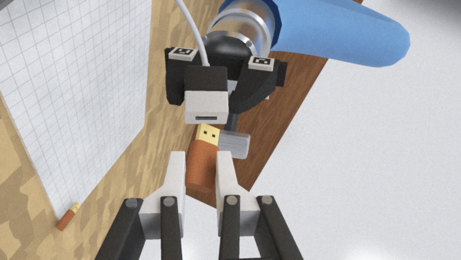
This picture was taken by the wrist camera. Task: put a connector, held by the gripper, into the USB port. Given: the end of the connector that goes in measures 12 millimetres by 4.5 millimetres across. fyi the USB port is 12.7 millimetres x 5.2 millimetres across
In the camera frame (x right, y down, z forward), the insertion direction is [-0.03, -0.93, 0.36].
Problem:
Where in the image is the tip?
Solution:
(209, 127)
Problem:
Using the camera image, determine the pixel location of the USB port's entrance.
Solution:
(206, 118)
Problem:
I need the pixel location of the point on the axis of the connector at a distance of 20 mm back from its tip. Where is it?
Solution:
(203, 158)
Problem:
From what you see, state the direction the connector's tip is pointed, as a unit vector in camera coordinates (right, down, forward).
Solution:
[0.11, -0.84, 0.52]
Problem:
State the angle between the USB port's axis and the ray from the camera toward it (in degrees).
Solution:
66
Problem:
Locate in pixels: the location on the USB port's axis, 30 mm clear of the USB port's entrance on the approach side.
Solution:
(206, 168)
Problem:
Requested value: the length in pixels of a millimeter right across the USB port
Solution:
1.7
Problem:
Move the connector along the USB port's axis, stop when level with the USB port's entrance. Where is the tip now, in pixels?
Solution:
(209, 118)
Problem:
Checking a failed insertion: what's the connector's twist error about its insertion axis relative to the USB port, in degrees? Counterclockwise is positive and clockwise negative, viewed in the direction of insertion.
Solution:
-25°
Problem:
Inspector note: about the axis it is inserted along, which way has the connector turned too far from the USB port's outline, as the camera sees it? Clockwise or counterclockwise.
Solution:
clockwise
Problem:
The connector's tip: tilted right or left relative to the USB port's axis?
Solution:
right
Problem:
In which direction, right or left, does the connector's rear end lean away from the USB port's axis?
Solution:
left
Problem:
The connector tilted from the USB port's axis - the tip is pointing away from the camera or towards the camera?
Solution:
away
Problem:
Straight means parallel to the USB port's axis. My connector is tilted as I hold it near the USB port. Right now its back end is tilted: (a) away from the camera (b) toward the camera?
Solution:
b
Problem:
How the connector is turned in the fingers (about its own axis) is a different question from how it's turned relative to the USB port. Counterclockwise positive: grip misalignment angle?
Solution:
-26°
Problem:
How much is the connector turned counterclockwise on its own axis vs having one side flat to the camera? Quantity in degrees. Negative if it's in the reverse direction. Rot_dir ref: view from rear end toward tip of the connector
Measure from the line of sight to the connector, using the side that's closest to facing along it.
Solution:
-22
